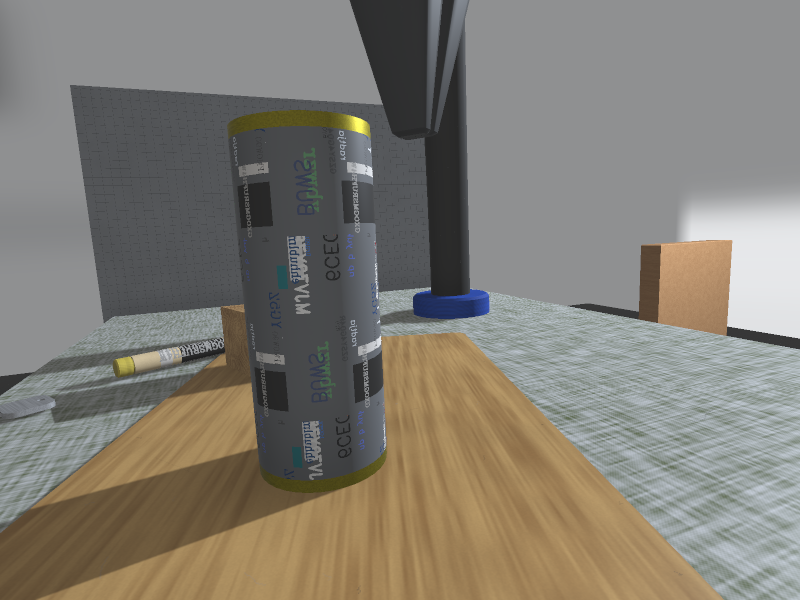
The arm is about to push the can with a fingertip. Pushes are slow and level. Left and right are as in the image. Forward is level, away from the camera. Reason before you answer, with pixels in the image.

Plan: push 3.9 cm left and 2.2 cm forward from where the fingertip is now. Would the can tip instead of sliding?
Center of mass: [313, 302]
Path: [415, 136] to [310, 153]
The push is 12.4 cm up, and the edge of the base is 2.6 cm past the center of mass.
Tipping takes table friction over about 0.2, and most tables have more.
Answer: Yes.
